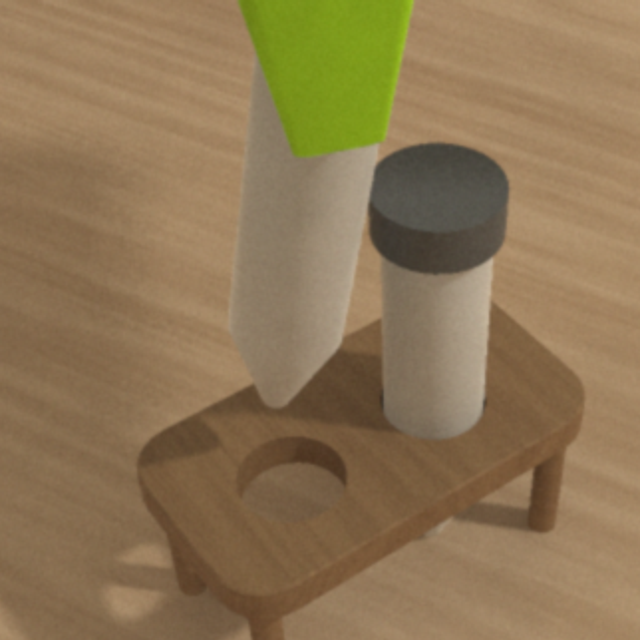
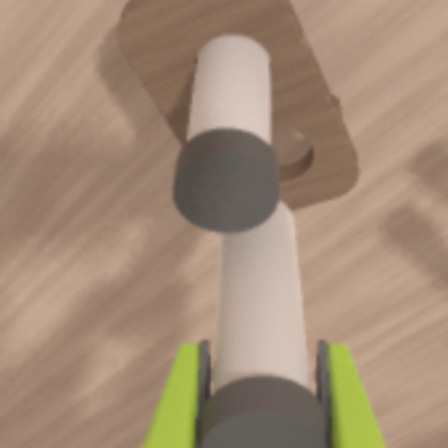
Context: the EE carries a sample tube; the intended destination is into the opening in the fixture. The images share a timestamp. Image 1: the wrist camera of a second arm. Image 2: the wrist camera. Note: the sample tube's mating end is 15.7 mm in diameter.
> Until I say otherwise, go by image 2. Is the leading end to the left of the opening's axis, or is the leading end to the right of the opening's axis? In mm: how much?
left, 5.5 mm
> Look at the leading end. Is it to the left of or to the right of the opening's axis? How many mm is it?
left, 5.5 mm
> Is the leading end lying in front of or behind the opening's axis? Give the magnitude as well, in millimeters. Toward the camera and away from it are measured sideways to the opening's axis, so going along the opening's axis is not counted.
behind, 0.5 mm
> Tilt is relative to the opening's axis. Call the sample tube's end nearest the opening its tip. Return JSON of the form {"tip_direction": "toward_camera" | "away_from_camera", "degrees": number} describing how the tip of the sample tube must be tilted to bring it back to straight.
{"tip_direction": "toward_camera", "degrees": 10}
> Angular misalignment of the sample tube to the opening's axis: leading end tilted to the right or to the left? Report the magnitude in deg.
left, 1 degree
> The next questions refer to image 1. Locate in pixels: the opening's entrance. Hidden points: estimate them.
[291, 478]
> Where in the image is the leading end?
[275, 397]
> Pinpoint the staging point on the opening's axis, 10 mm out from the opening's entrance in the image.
[287, 433]
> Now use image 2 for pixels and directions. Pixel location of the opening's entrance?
[279, 155]
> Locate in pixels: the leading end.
[255, 190]
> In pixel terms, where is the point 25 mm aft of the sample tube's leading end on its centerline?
[257, 256]
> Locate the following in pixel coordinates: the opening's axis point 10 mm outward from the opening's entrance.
[279, 183]
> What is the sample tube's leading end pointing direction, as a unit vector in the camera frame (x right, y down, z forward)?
[-0.02, -0.60, 0.80]
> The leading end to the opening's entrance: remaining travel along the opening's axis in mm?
11.9 mm
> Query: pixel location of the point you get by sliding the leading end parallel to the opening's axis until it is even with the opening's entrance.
[256, 157]
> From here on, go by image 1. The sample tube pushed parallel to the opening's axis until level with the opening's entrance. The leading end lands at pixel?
[281, 451]
